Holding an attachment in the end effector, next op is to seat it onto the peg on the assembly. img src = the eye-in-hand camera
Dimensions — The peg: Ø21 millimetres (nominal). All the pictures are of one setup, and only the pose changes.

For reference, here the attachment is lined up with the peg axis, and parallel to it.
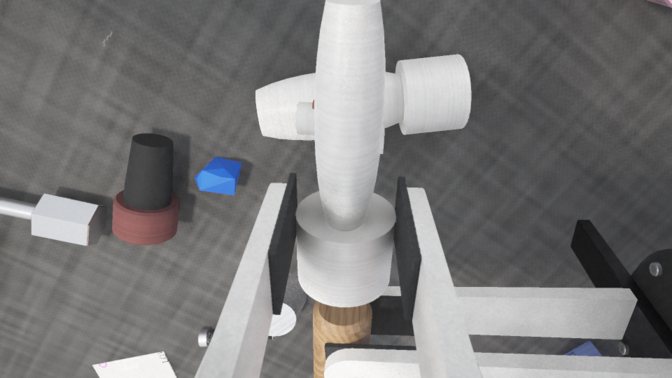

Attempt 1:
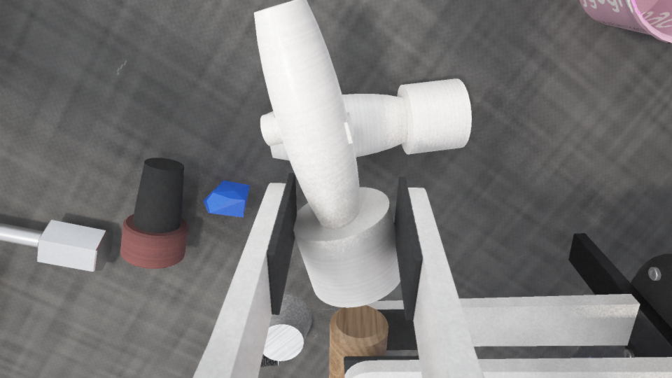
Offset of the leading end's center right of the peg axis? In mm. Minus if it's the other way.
-1
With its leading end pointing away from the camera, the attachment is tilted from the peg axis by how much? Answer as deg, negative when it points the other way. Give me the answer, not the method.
2
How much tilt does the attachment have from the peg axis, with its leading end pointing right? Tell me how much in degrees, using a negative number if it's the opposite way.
15

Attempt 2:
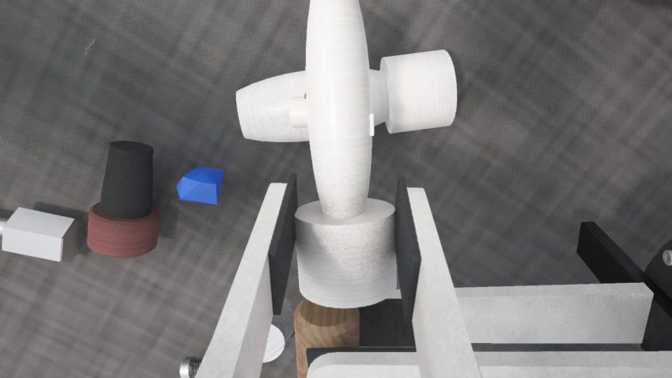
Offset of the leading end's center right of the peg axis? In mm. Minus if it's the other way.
7
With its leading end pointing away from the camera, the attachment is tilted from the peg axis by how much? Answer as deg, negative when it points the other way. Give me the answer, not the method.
-10
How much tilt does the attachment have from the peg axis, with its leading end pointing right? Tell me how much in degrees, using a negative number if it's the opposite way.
2

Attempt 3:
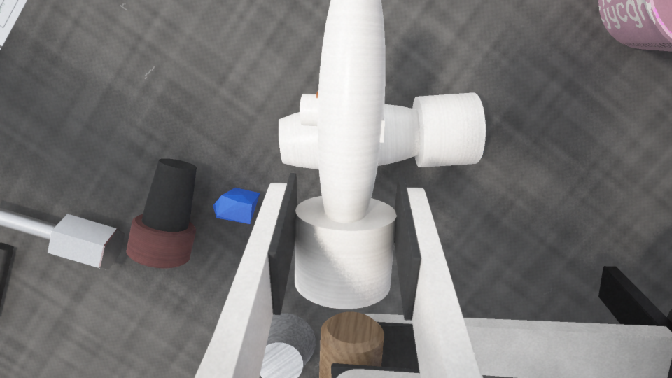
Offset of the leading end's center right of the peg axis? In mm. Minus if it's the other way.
-4
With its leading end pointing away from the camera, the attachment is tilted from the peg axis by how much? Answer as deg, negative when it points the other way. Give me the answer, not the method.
0
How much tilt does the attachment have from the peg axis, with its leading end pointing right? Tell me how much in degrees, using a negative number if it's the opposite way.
0
